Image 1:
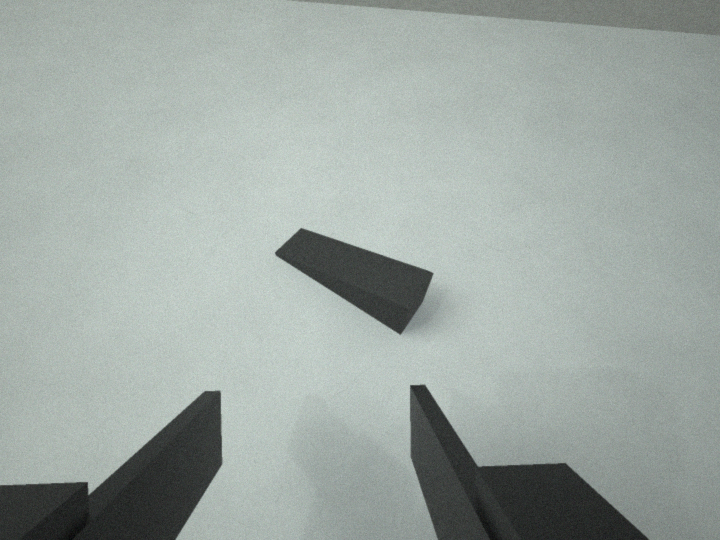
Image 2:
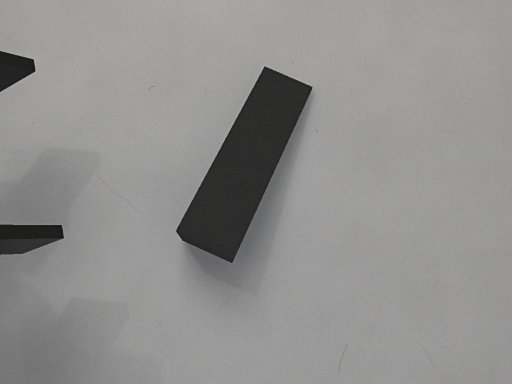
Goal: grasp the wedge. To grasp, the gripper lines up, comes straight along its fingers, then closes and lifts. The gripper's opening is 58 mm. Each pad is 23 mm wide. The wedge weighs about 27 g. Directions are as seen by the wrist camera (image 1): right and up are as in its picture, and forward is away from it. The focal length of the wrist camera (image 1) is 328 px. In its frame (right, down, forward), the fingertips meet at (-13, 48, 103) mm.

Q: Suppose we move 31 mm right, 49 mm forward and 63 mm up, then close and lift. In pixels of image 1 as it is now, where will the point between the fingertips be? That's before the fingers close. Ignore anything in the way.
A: (398, 235)

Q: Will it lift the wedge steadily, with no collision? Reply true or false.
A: false
